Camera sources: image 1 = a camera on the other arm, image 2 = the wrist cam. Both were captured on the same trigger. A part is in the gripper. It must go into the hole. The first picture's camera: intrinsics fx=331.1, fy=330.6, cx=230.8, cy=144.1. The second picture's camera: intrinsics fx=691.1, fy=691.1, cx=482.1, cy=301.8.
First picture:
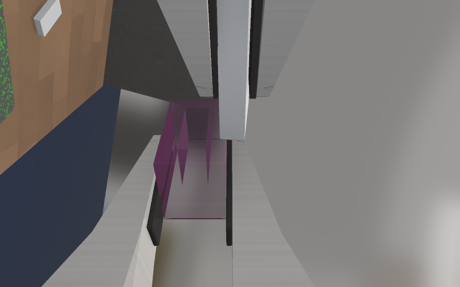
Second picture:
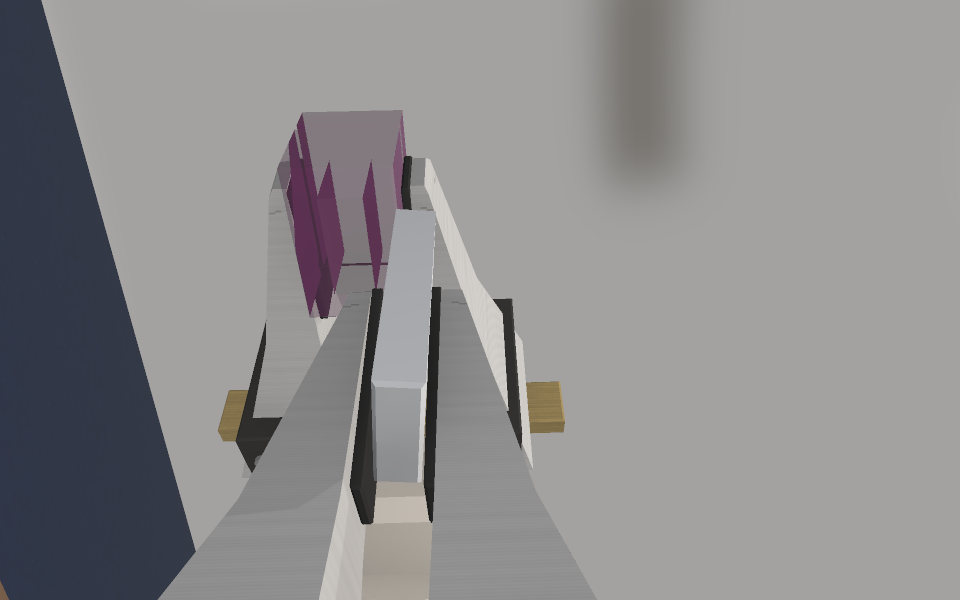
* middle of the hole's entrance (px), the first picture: [194, 127]
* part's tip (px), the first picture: [235, 120]
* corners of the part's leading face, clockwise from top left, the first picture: [229, 103], [246, 104], [242, 140], [222, 139]
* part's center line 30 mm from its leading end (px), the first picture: [236, 9]
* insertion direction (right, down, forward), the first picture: [0.00, 0.77, 0.64]
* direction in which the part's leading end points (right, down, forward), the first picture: [0.00, 0.77, 0.64]
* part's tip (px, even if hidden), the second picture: [414, 256]
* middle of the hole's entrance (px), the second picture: [347, 248]
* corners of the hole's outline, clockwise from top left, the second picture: [316, 198], [362, 197], [375, 293], [334, 294]
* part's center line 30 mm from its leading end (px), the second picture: [402, 384]
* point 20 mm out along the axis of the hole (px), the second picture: [330, 324]
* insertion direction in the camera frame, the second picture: [-0.02, -0.62, 0.78]
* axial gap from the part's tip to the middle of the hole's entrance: 2 mm
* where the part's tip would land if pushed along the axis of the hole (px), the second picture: [415, 248]
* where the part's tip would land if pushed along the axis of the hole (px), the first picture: [235, 127]
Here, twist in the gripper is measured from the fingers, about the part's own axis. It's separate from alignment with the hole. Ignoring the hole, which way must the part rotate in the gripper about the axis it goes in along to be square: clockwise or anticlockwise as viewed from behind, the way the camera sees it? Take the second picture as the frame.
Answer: anticlockwise
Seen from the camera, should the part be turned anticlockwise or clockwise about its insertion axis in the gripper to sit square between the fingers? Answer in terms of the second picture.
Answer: Anticlockwise
